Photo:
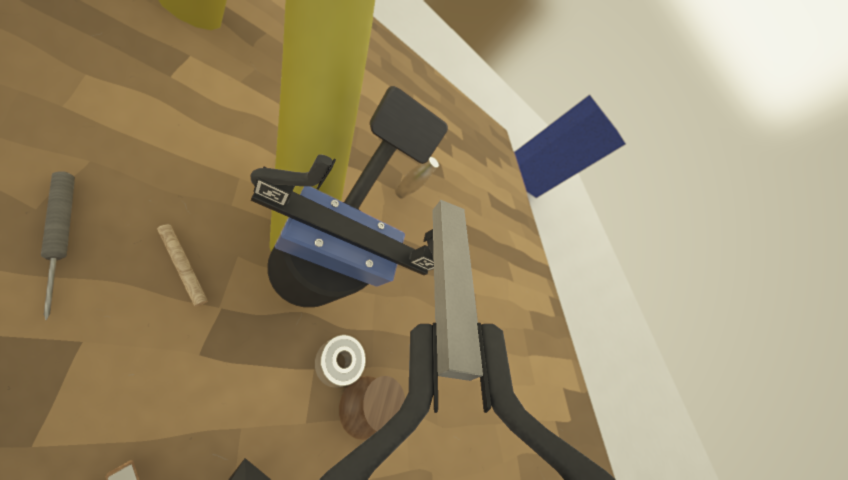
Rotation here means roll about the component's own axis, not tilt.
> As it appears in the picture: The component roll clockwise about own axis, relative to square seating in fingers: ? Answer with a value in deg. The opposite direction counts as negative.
28
